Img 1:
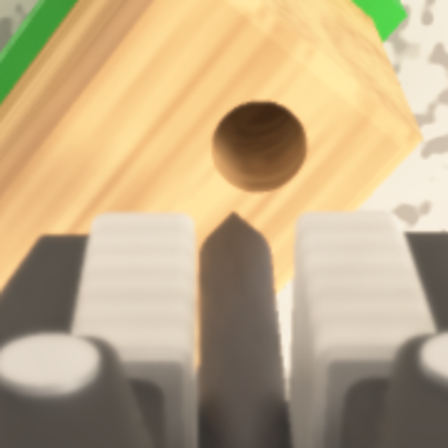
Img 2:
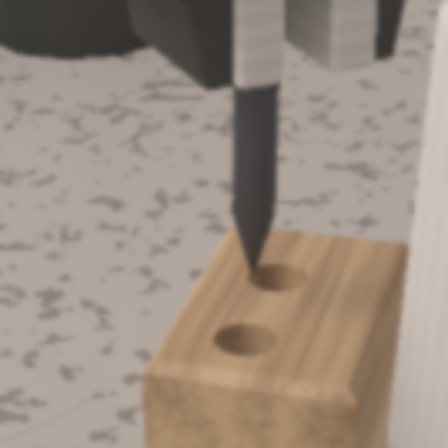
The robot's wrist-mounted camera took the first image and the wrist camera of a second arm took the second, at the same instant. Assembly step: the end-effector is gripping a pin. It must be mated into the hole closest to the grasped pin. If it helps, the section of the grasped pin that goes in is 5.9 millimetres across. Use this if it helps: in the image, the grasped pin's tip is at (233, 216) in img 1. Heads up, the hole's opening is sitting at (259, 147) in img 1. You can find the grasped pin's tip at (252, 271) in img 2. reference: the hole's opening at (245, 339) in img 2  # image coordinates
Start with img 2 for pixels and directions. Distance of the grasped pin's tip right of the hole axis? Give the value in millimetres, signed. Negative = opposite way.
0.9

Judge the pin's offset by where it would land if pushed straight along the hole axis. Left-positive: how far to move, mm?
0.9 mm

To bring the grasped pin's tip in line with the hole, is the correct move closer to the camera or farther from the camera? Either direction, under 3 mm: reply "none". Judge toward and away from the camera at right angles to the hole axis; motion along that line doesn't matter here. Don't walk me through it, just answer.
closer

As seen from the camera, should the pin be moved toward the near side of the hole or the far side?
near
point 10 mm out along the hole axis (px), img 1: (263, 189)
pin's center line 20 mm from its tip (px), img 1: (238, 319)
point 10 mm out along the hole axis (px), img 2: (245, 274)
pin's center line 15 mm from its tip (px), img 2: (254, 171)
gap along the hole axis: 8.3 mm
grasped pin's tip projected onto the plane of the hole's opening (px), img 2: (252, 325)
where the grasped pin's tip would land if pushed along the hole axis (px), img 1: (231, 180)
